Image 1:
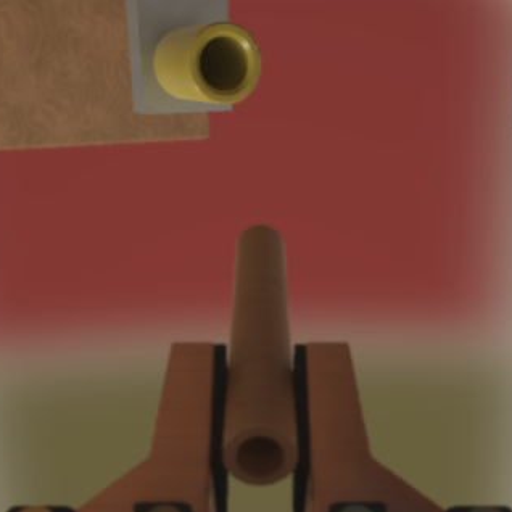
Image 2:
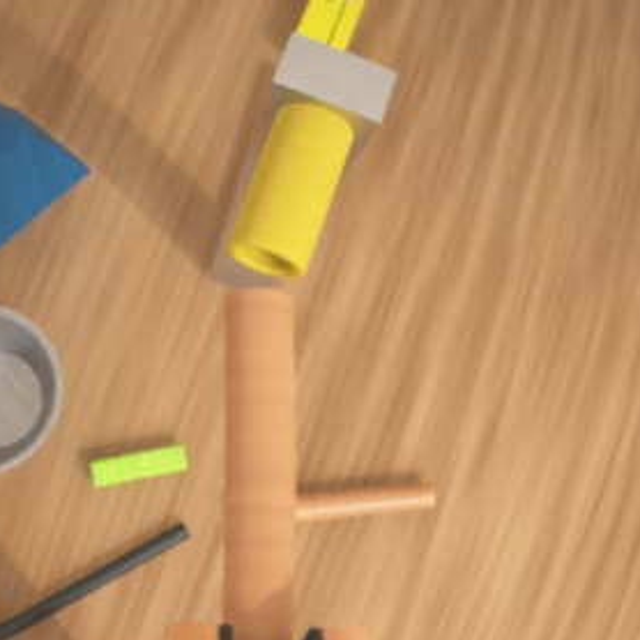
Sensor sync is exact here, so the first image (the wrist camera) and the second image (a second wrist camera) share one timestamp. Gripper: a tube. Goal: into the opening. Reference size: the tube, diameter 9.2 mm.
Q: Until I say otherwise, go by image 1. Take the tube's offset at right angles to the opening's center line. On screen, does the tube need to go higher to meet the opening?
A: Yes

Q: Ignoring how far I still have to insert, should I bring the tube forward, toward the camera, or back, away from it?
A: I should bring it forward.

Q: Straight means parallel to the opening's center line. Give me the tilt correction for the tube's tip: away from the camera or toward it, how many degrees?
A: Toward the camera, 14°

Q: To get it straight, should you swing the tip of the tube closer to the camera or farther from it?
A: closer

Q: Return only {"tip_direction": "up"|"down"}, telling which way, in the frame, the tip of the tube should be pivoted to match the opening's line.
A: {"tip_direction": "down"}
